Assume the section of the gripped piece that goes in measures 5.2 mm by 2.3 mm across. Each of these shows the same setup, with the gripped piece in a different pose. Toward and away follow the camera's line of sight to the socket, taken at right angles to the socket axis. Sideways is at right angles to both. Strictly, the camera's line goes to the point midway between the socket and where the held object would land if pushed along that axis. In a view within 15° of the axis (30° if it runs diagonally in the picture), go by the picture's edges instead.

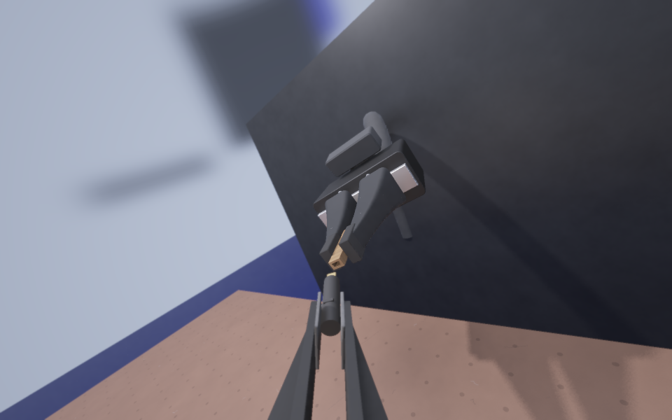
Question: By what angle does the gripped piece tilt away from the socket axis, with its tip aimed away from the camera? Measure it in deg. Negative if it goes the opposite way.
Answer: 14.5
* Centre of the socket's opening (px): [336, 264]
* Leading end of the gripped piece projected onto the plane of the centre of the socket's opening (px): [337, 263]

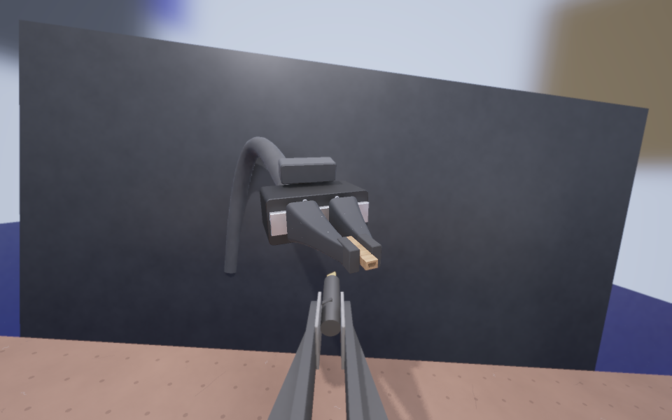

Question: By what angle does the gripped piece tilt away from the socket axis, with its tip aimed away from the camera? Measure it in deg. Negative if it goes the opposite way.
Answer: 14.0
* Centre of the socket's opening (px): [371, 264]
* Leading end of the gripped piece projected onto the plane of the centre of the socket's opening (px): [329, 270]

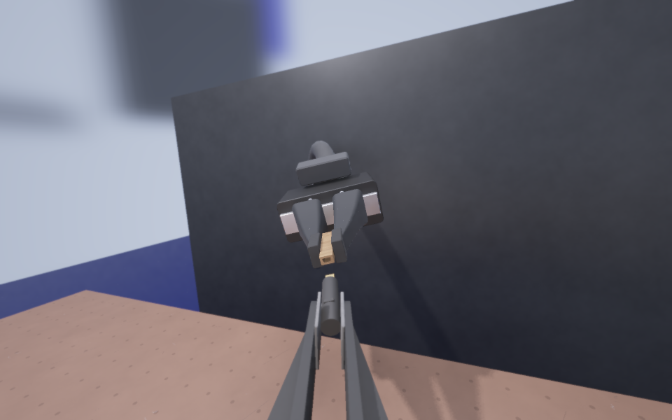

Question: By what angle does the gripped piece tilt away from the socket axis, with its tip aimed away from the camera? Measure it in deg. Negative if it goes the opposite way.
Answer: 2.0
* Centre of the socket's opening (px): [326, 259]
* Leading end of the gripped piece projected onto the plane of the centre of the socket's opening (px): [330, 261]

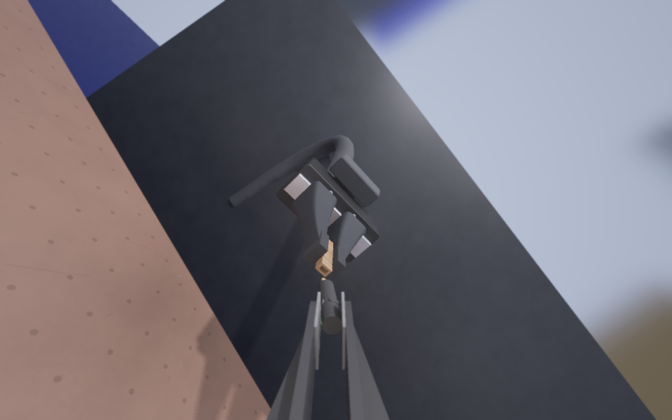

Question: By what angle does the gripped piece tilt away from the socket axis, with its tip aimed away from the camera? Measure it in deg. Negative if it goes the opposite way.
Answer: 8.1
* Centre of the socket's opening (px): [323, 269]
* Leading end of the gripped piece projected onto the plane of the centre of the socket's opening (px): [325, 271]

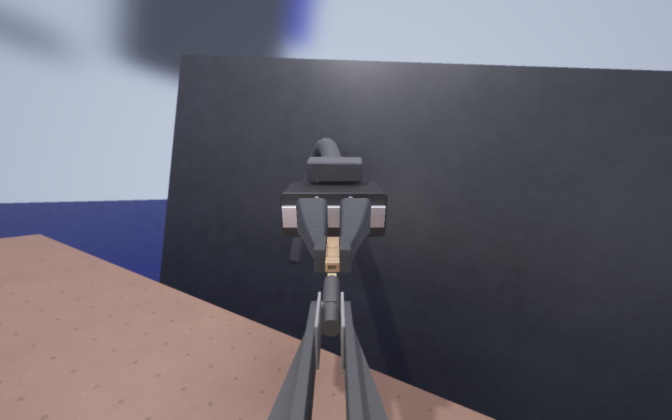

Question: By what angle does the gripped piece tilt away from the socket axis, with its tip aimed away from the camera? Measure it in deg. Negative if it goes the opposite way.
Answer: 0.0
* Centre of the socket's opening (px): [332, 267]
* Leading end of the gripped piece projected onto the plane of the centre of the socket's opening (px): [332, 267]

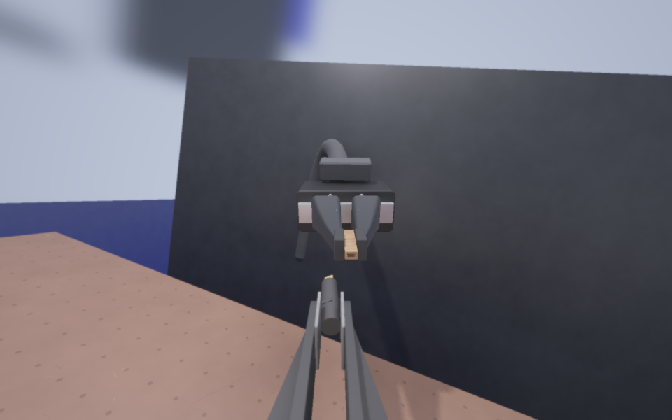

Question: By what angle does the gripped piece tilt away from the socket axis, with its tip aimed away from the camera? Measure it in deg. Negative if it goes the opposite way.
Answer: 3.7
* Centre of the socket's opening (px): [351, 255]
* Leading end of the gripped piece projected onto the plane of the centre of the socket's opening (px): [330, 254]

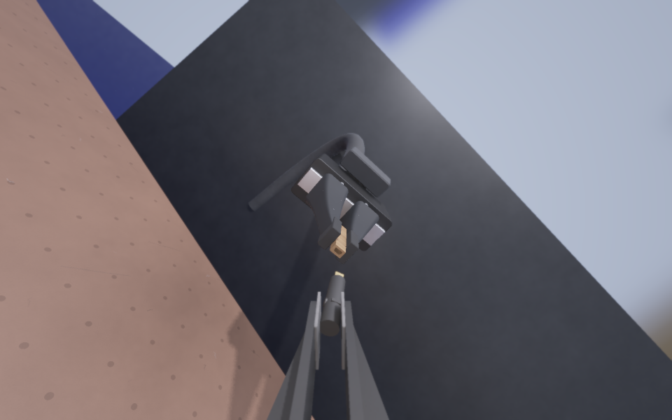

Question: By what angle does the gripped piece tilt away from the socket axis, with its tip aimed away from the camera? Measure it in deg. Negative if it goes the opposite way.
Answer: -0.6
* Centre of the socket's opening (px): [337, 251]
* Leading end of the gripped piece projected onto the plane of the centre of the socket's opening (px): [340, 256]
